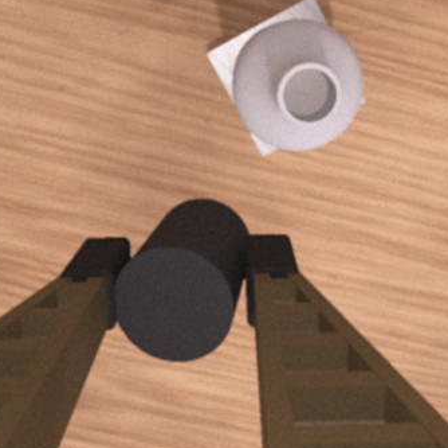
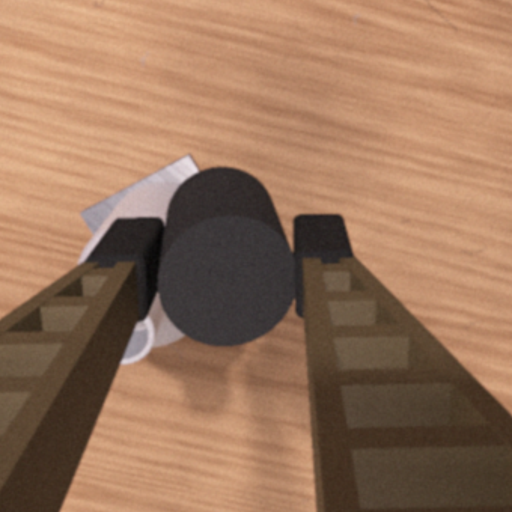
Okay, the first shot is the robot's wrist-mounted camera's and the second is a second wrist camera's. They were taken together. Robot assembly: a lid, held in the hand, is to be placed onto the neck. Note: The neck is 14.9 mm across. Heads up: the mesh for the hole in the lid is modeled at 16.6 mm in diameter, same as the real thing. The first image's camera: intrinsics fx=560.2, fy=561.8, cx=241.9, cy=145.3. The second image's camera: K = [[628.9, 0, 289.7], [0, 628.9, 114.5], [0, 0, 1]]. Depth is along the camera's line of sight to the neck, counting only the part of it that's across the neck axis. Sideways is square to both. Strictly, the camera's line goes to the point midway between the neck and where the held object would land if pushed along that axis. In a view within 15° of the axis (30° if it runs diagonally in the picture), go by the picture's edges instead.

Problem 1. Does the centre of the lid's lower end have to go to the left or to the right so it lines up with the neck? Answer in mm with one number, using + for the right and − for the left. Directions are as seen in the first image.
23.7
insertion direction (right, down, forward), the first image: [-0.01, -0.19, 0.98]
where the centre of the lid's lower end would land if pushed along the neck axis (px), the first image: [206, 226]
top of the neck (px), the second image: [120, 334]
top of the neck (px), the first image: [309, 95]
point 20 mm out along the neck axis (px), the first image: [323, 106]
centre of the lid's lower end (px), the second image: [221, 218]
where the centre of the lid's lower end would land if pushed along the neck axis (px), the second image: [226, 199]

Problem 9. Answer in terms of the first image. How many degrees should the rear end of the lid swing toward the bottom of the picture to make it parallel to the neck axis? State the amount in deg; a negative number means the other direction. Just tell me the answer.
-1
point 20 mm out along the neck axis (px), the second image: [93, 391]
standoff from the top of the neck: 11.5 mm

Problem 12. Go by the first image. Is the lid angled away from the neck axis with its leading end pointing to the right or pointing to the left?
right

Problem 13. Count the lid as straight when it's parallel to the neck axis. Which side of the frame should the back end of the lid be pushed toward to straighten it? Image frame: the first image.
Right

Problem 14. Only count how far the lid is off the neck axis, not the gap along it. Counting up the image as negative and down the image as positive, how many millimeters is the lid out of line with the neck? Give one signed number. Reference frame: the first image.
+30.7 mm

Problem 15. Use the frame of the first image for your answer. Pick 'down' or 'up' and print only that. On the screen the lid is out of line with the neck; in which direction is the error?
down
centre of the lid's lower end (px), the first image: [204, 244]

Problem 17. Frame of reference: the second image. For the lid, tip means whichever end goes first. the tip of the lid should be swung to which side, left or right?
right

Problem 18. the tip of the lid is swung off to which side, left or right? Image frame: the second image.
left
